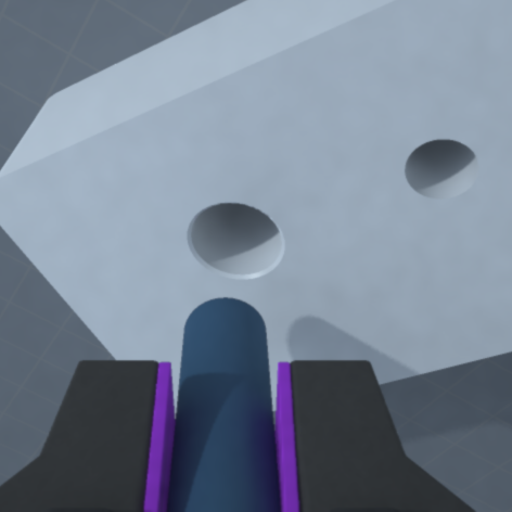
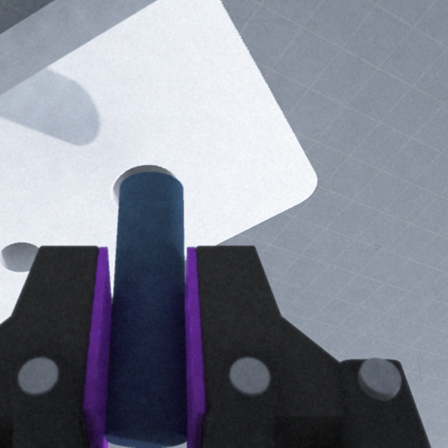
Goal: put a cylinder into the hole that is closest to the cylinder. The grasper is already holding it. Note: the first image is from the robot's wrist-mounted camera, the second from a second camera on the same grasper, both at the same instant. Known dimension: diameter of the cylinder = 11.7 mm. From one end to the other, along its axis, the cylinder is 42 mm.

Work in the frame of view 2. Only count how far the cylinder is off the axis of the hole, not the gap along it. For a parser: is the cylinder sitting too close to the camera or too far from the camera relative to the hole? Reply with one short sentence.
It is too close to the camera.

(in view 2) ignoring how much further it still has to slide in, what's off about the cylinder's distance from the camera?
it's too close

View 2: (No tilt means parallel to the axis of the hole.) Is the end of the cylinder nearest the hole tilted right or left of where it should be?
right

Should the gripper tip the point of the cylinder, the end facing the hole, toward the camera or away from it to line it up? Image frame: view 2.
Away from it
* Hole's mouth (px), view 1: (235, 242)
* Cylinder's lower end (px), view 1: (225, 334)
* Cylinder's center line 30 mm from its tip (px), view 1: (224, 478)
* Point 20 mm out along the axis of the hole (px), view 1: (211, 343)
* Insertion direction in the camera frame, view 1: [0.15, -0.61, 0.78]
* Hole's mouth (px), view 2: (145, 191)
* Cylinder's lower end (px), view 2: (151, 190)
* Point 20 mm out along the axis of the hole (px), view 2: (159, 266)
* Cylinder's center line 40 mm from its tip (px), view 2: (146, 427)
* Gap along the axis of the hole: 9.6 mm
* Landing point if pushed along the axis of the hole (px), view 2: (144, 157)
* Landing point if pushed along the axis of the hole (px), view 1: (235, 288)

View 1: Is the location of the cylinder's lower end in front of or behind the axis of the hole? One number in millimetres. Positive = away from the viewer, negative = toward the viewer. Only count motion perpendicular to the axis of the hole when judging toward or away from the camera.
8.8

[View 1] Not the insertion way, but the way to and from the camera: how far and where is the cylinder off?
8.8 mm too far from the camera

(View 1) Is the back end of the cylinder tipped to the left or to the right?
right

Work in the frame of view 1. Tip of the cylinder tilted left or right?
Left
